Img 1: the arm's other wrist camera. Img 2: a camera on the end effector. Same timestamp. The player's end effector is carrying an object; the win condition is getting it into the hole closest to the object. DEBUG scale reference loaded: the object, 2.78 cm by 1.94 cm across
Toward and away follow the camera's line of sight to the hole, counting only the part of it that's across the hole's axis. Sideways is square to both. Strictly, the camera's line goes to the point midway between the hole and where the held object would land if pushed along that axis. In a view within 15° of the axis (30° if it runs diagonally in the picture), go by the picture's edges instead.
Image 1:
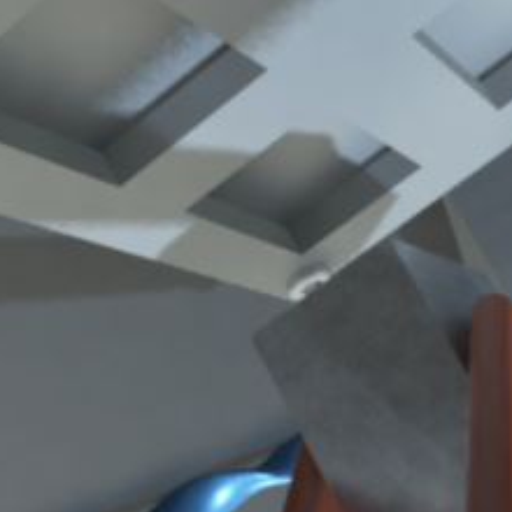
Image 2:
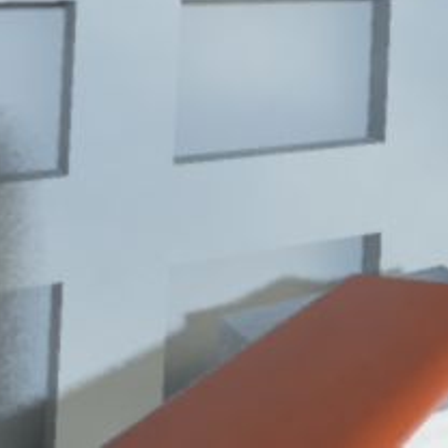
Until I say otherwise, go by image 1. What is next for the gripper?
Roll the object 2° clockwise, as seen from its back end. Then guide it straight in.
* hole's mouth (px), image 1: (311, 187)
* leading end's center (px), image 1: (374, 299)
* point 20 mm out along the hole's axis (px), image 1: (389, 326)
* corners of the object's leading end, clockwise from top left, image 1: (256, 331), (384, 236), (477, 271), (365, 351)
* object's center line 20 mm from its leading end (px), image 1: (455, 446)
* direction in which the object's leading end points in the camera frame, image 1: [-0.47, -0.85, 0.25]
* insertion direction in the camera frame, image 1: [-0.48, -0.84, 0.25]
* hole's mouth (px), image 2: (277, 327)
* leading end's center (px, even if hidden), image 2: (334, 370)
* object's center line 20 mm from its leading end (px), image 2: (420, 437)
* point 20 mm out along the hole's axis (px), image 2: (348, 381)
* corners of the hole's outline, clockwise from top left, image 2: (168, 265), (381, 231), (375, 382), (160, 435)
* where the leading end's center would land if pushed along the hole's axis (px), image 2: (278, 327)
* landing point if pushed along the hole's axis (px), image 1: (310, 188)
